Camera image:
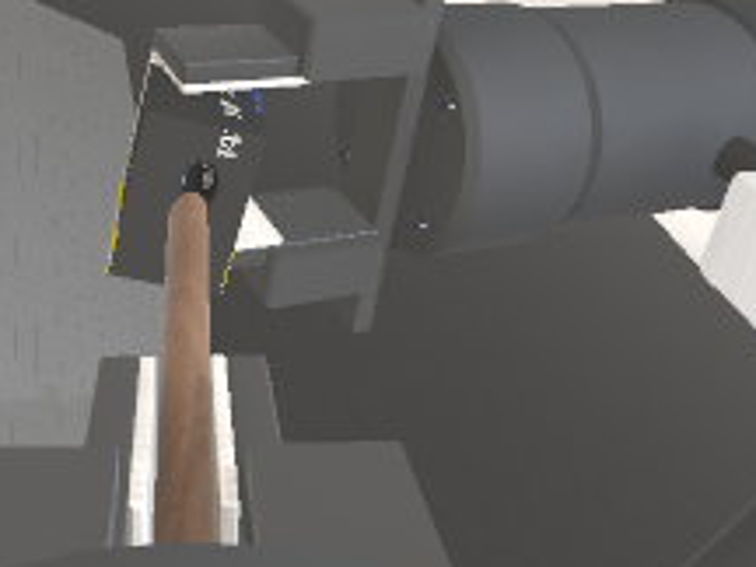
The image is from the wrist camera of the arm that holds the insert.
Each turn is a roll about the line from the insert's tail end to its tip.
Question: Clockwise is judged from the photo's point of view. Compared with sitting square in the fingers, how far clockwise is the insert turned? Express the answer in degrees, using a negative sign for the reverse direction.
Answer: +11

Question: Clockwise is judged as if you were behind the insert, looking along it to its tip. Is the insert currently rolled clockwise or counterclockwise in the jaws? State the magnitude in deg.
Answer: 11 degrees clockwise
